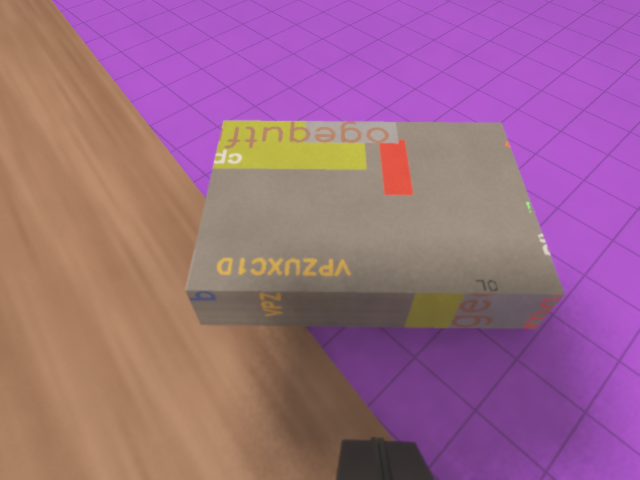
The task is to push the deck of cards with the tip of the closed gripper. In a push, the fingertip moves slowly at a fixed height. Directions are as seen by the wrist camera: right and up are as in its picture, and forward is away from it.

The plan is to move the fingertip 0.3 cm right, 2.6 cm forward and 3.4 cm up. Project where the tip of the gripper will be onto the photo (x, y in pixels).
[375, 265]

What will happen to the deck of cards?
It slides along with almost no turn.
